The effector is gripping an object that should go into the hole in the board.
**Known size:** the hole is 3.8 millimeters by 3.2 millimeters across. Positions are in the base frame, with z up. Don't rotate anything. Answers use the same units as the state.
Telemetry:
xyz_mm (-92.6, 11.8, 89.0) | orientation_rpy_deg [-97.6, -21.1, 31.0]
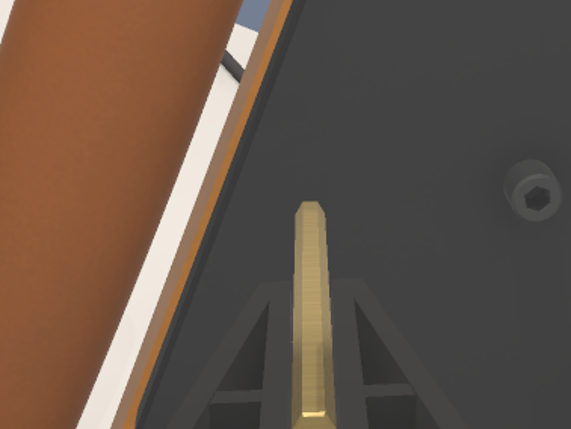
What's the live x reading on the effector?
-92.6 mm
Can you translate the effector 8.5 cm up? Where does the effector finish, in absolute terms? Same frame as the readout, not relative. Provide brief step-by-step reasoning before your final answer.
Now at (-92.6, 11.8, 89.0)
Move by (0.0, 0.0, 85.0)
x: -92.6 + 0.0 = -92.6
y: 11.8 + 0.0 = 11.8
z: 89.0 + 85.0 = 174.0
=> (-92.6, 11.8, 174.0)
